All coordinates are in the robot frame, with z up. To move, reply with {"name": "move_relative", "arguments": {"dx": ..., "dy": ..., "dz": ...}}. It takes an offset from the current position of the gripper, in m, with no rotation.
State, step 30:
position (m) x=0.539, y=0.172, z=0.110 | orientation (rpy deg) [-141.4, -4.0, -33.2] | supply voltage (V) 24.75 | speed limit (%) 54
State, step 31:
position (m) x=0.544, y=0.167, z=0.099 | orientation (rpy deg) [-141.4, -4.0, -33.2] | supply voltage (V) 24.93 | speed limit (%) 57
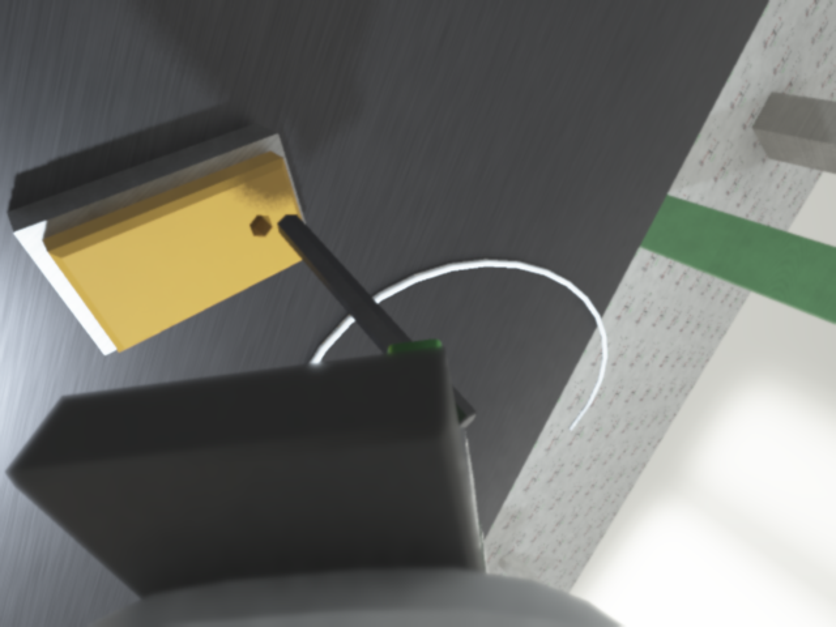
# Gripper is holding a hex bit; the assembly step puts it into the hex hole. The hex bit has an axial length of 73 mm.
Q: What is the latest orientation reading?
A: [-141.4, -4.0, -33.2]

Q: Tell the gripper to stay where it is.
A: {"name": "move_relative", "arguments": {"dx": 0.000, "dy": 0.000, "dz": 0.000}}
